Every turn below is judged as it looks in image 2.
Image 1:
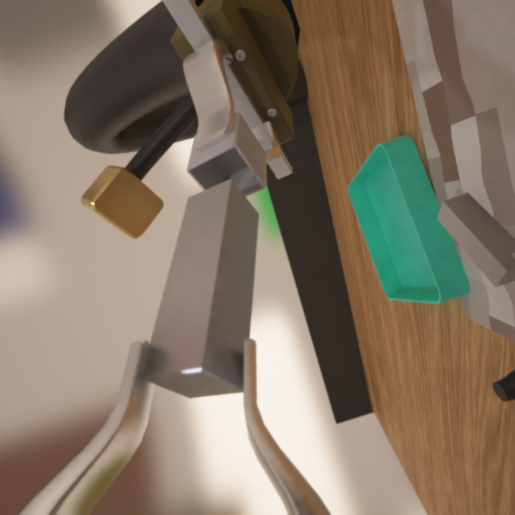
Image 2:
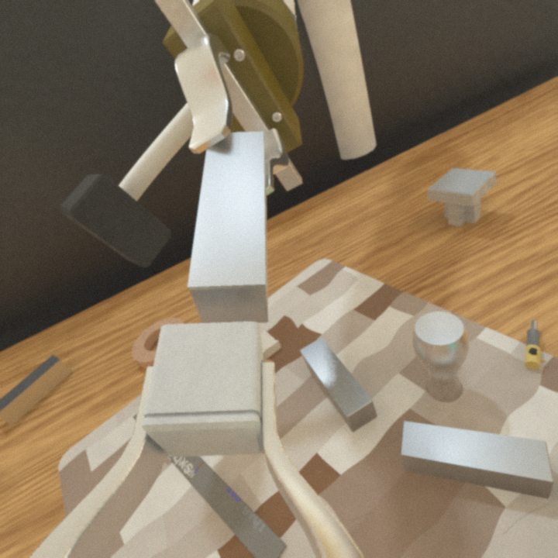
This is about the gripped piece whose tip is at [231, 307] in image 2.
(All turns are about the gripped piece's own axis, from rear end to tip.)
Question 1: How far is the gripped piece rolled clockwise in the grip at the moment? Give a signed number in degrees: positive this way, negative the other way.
30
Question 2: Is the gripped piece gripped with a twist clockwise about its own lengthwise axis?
Yes
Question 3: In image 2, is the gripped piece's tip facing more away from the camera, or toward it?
Toward
